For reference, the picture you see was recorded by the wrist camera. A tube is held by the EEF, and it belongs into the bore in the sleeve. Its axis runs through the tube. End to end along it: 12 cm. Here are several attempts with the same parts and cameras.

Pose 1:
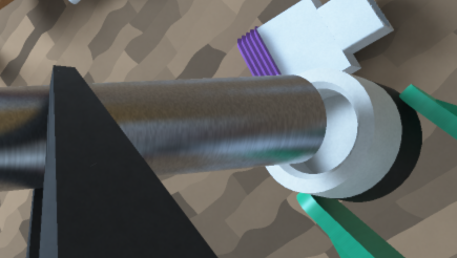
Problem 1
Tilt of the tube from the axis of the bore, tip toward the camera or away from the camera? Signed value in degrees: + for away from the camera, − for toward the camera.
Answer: -5

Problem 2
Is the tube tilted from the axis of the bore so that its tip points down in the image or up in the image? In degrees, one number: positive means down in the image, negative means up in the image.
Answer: -15
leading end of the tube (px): [290, 119]

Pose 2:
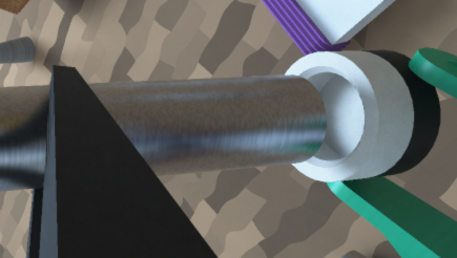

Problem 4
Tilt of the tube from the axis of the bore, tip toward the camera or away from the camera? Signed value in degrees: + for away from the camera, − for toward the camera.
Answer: 0

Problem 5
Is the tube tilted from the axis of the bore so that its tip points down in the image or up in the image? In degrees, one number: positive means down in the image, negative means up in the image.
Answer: 0
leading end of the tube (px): [290, 119]

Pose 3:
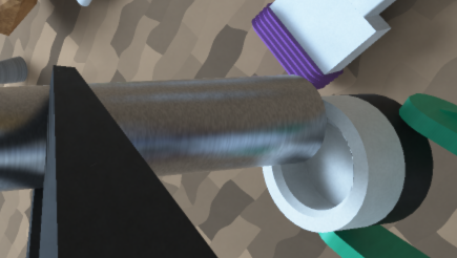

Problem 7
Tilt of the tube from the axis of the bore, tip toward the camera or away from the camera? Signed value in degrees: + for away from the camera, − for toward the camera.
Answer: 0

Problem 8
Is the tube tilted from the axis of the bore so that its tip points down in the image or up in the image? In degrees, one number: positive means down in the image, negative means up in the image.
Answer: 0
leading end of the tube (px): [290, 119]

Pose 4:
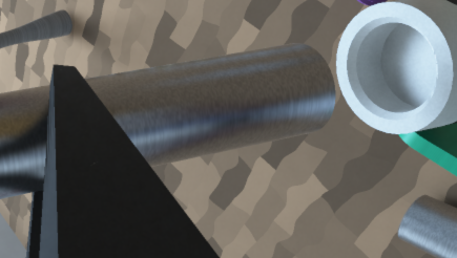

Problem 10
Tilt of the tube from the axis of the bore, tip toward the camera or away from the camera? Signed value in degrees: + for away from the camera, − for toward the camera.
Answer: 0

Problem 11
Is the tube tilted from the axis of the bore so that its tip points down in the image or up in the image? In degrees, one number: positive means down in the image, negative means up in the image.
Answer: 0
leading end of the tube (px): [299, 88]
